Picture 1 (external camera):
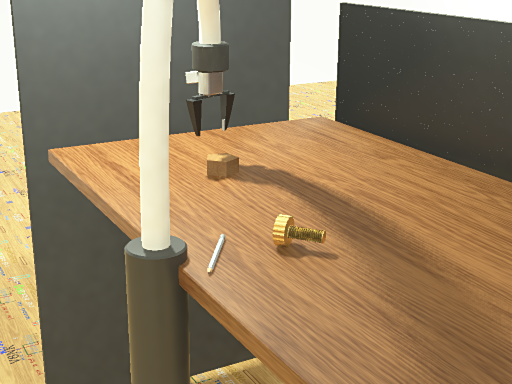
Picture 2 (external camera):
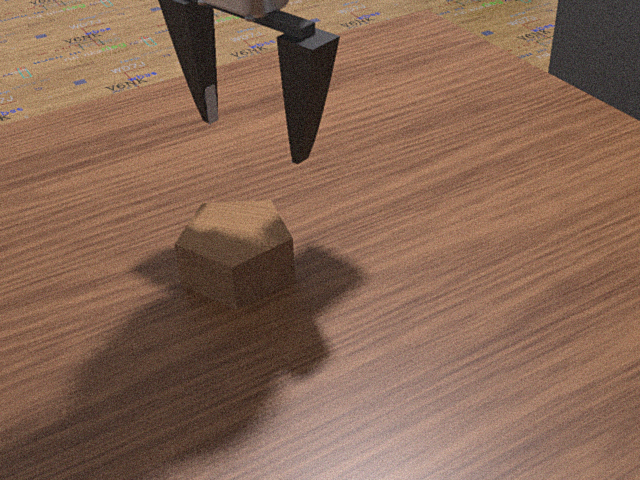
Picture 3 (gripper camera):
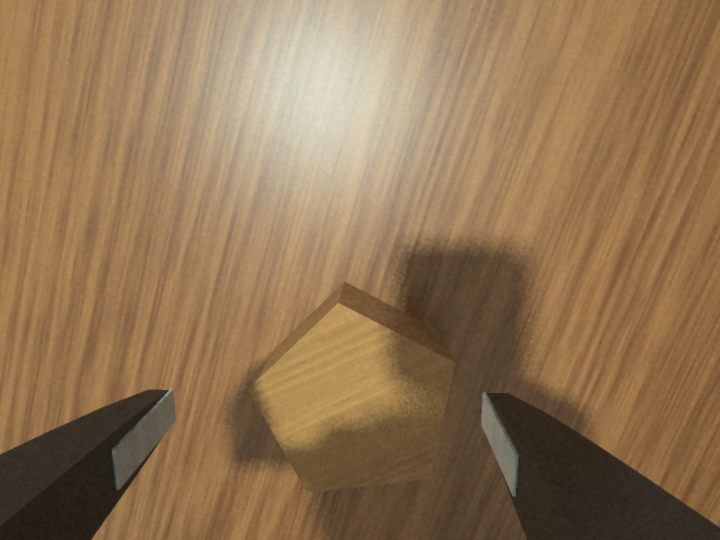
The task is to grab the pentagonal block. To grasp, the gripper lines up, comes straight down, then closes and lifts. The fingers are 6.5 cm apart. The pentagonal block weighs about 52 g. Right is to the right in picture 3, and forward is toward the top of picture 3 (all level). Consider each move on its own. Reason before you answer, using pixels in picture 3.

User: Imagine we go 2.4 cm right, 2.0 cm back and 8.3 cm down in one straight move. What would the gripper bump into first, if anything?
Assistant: Path of the gripper's tip: (326, 406) to (409, 353)
Height above the table: 7.6 cm to -0.8 cm
After 4.9 cm, a finger hits the pentagonal block at (279, 358).
Answer: The pentagonal block

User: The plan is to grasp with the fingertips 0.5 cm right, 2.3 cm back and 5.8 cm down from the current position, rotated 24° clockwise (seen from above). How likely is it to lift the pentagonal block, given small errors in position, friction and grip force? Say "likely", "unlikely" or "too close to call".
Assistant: Open fingertips: (271, 348) and (444, 422)
Their height above the table: 1.7 cm
Way in: clear.
The fingers overlap it by 1.3 cm from their tips.
Width at the pads: 6.0 cm
Once gripped, the pads press on it about 20° from head-on.
Weight: about 52 g
Center of mass: (357, 386), 0.2 cm horizontally from the middle of where it's gripped
The pads can hold that.
Answer: likely

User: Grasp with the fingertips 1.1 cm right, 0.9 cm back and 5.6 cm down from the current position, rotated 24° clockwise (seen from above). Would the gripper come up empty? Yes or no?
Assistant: Open fingertips: (288, 310) and (466, 388)
Their height above the table: 1.9 cm
Way in: clear.
The fingers overlap it by 1.1 cm from their tips.
Width at the pads: 4.9 cm
Once gripped, the pads press on it about 20° from head-on.
Weight: about 52 g
Center of mass: (357, 386), 1.7 cm horizontally from the middle of where it's gripped
The pads can hold that.
Answer: No

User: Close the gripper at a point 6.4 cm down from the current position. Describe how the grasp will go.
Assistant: Open fingertips: (252, 317) and (439, 318)
Their height above the table: 1.2 cm
Way in: clear.
The fingers overlap it by 1.8 cm from their tips.
They meet a corner or a slope.
That's too steep for friction to hold.
Answer: It slips out as the fingers close.

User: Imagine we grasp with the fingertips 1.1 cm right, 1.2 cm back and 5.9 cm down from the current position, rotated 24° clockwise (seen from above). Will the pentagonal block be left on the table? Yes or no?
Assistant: Open fingertips: (288, 317) and (462, 393)
Their height above the table: 1.7 cm
Way in: clear.
The fingers overlap it by 1.3 cm from their tips.
Width at the pads: 5.1 cm
Once gripped, the pads press on it about 20° from head-on.
Weight: about 52 g
Center of mass: (357, 386), 1.4 cm horizontally from the middle of where it's gripped
The pads can hold that.
Answer: No

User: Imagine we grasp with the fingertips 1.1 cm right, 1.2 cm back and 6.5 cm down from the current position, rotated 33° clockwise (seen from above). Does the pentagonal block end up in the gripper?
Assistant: Open fingertips: (298, 302) and (453, 398)
Their height above the table: 1.1 cm
Way in: clear.
The fingers overlap it by 1.9 cm from their tips.
Width at the pads: 5.2 cm
Once gripped, the pads press on it about 20° from head-on.
Weight: about 52 g
Center of mass: (357, 386), 1.3 cm horizontally from the middle of where it's gripped
The pads can hold that.
Answer: Yes

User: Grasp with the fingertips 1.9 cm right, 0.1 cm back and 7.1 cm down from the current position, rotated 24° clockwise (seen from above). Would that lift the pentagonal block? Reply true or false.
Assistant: Open fingertips: (316, 279) and (480, 352)
Their height above the table: 0.5 cm
Way in: clear.
The fingers overlap it by 2.5 cm from their tips.
Width at the pads: 4.3 cm
Once gripped, the pads press on it about 20° from head-on.
Weight: about 52 g
Center of mass: (357, 386), 2.7 cm horizontally from the middle of where it's gripped
The pads can hold that.
Answer: true

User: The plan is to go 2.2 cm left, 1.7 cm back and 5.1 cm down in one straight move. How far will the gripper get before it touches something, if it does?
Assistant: Path of the gripper's tip: (326, 406) to (276, 377)
Height above the table: 7.6 cm to 2.5 cm
After 5.2 cm, a finger hits the pentagonal block at (384, 370).
Answer: About 5.2 cm
